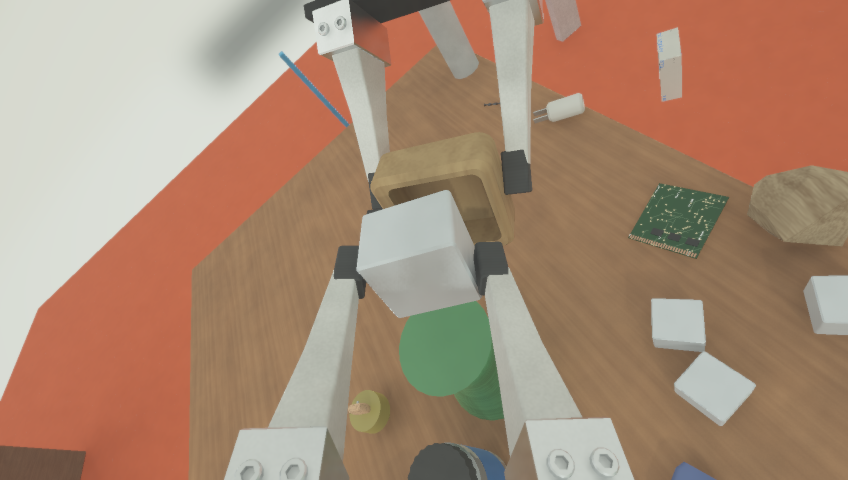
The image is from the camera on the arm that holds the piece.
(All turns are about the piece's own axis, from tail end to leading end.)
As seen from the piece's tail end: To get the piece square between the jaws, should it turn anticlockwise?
no
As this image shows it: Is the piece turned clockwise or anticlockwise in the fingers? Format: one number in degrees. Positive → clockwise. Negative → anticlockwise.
-21
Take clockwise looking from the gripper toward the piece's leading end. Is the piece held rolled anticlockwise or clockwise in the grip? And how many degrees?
anticlockwise, 21°
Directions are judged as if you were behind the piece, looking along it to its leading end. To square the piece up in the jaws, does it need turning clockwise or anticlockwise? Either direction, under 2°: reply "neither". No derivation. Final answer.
clockwise
